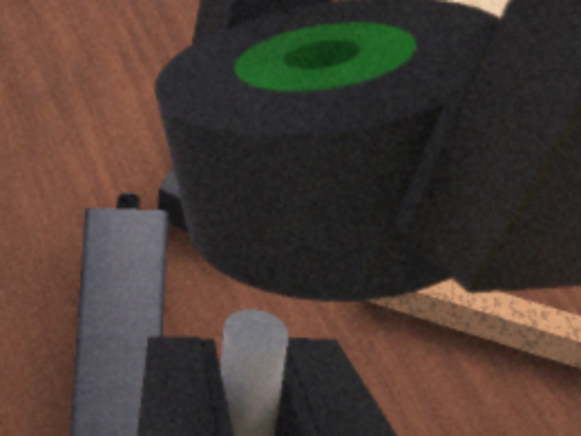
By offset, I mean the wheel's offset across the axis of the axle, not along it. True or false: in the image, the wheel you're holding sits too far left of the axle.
False
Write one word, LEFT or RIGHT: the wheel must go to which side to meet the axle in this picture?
LEFT
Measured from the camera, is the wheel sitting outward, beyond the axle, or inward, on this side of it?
Outward
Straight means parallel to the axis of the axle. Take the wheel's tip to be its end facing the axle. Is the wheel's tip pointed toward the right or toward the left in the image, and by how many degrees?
Toward the right, 14°
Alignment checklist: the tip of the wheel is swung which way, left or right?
right
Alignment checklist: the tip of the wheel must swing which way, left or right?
left
